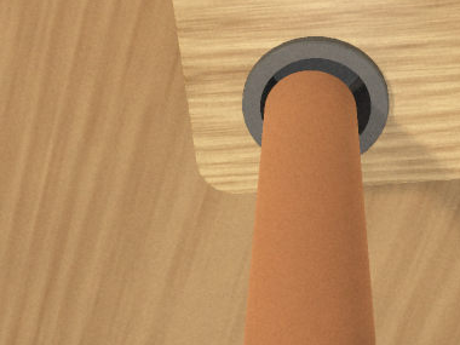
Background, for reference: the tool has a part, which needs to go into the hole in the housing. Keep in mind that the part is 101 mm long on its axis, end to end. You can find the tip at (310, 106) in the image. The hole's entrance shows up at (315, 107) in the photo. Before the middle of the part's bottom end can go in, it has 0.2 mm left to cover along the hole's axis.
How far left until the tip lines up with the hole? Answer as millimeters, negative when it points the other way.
-1

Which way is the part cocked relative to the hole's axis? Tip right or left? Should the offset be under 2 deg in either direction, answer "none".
none

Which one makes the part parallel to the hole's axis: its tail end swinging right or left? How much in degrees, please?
0 deg

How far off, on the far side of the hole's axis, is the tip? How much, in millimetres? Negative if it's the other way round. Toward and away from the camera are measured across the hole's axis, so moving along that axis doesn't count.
0
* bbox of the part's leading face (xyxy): [274, 74, 346, 137]
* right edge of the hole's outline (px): (371, 107)
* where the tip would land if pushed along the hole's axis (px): (310, 105)
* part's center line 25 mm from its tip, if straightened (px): (309, 177)
